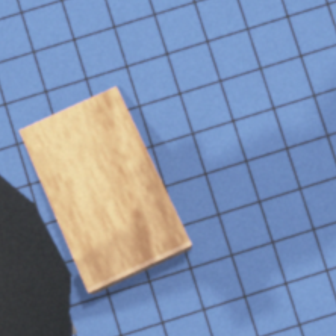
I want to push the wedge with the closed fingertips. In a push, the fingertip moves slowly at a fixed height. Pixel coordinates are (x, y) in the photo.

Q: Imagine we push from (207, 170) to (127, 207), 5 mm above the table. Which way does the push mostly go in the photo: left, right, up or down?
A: left

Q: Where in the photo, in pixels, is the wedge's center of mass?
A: (114, 210)

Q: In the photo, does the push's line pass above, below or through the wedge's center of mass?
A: Through it

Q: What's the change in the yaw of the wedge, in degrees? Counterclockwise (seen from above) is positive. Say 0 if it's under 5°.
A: 0
